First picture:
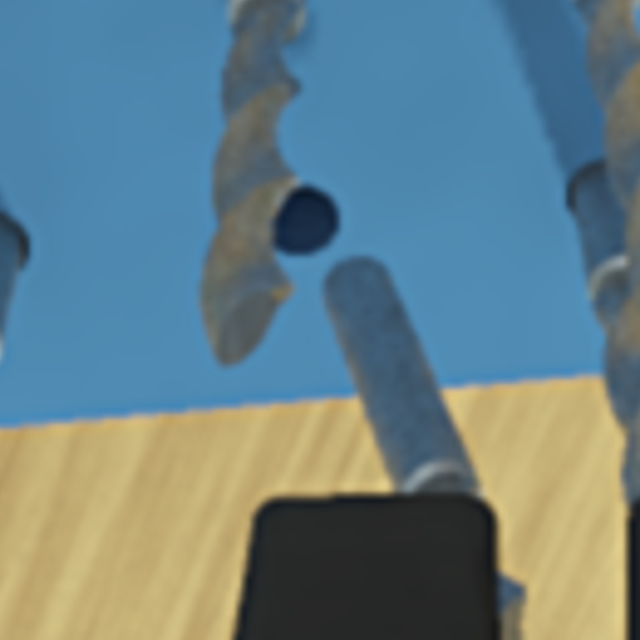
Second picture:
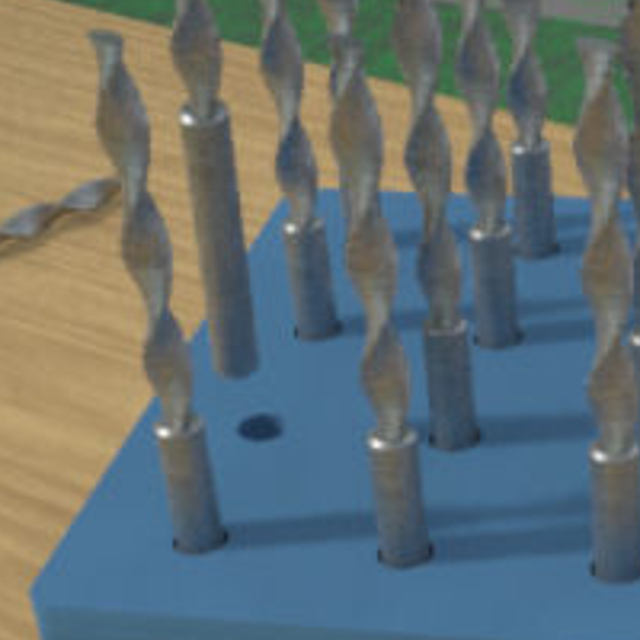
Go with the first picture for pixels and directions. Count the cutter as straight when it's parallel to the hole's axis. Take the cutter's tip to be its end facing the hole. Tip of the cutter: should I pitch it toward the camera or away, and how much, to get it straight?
Toward, 6.3°
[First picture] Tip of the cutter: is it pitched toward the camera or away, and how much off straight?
Away, 6.3°
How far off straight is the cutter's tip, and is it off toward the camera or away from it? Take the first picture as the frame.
6.3°, away from the camera
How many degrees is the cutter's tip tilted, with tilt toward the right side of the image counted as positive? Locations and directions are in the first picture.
-8.5°
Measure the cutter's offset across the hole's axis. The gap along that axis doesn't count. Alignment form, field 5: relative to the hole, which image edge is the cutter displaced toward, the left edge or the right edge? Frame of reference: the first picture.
Right edge
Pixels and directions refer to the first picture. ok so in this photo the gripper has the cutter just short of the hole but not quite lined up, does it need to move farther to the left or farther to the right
farther to the left
